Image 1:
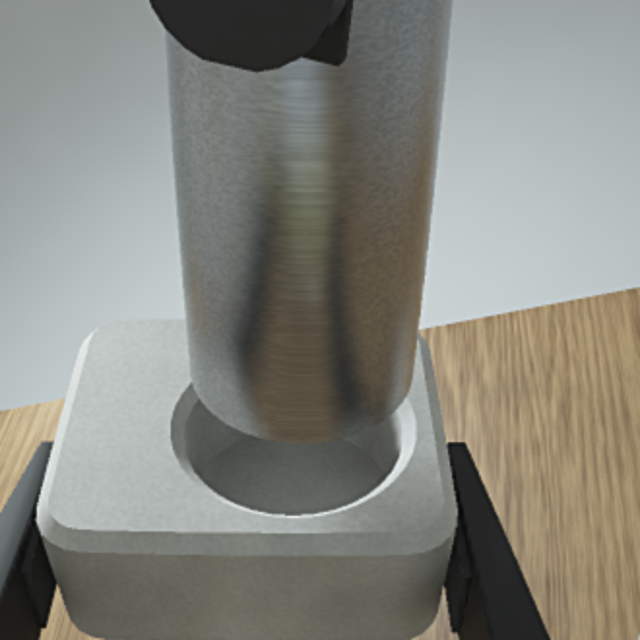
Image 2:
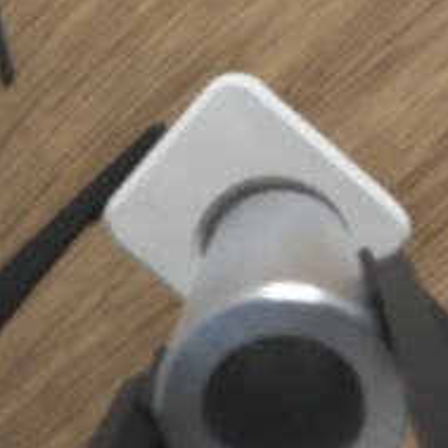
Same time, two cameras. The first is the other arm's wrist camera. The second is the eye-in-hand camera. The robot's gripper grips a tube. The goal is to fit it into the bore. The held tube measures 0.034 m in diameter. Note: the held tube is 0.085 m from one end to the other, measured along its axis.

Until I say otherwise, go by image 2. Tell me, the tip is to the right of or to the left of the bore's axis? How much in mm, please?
right, 2 mm
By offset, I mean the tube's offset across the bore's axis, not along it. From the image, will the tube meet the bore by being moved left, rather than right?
Yes
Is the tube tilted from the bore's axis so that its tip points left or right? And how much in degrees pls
left, 0.2 deg
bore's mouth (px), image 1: (293, 422)
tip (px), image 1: (301, 363)
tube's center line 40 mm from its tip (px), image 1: (305, 122)
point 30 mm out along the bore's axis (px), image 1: (292, 265)
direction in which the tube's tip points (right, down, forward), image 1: [-0.01, 0.76, 0.65]
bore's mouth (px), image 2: (272, 254)
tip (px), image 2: (280, 262)
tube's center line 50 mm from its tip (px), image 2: (281, 329)
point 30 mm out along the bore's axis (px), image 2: (270, 285)
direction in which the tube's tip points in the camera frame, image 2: [-0.01, -0.09, 1.00]
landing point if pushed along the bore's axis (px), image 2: (280, 252)
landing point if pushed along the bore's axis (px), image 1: (301, 415)
